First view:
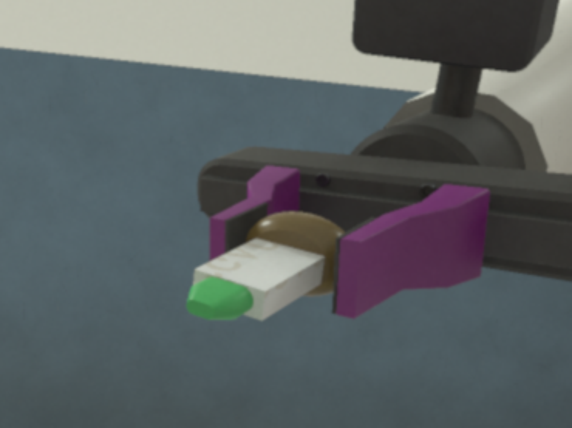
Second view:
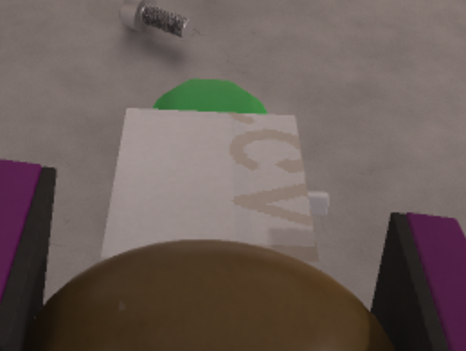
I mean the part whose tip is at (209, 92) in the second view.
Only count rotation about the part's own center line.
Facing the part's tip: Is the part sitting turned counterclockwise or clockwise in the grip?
Clockwise
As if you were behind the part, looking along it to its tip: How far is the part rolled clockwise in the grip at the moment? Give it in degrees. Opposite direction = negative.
-5
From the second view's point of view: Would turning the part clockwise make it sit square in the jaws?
Yes
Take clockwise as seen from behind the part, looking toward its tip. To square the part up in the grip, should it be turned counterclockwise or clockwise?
Clockwise
